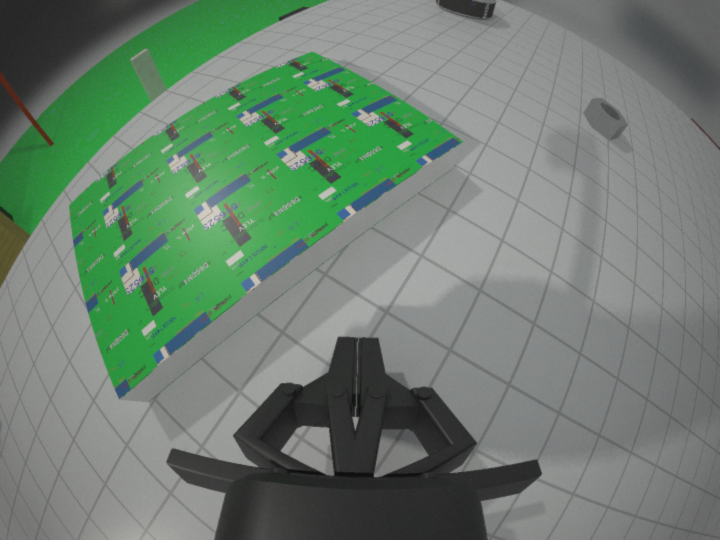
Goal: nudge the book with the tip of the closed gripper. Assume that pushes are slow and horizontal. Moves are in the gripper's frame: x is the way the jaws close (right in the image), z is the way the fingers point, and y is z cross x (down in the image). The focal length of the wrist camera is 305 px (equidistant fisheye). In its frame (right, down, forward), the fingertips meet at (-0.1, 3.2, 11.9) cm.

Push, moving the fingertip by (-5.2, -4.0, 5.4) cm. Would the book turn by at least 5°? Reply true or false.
false
